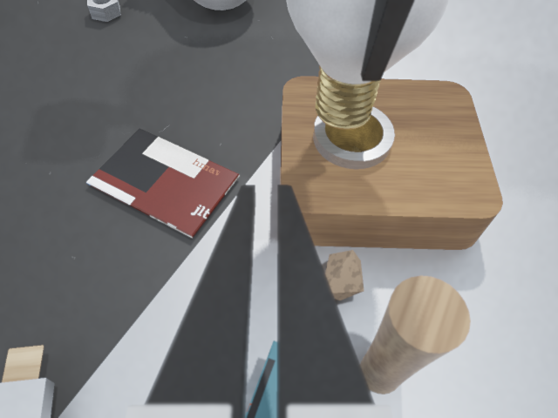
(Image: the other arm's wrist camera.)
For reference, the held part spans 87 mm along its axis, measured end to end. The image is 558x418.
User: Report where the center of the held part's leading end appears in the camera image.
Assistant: [343, 110]

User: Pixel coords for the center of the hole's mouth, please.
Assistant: [354, 129]

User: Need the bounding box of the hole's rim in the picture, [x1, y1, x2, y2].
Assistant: [325, 108, 383, 152]

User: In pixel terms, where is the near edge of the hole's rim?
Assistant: [349, 151]

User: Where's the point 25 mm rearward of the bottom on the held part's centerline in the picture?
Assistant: [351, 64]

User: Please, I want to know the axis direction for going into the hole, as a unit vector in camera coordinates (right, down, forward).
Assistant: [-0.02, 0.55, 0.83]

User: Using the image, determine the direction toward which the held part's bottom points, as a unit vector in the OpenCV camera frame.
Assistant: [-0.02, 0.57, 0.82]

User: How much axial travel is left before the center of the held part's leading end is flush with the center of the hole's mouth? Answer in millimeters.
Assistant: 10 mm

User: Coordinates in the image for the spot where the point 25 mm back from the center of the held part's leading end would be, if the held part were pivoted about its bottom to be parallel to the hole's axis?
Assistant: [351, 65]

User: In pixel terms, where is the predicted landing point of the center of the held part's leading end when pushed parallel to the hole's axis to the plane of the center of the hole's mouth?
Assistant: [339, 126]

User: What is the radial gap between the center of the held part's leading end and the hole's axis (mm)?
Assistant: 7
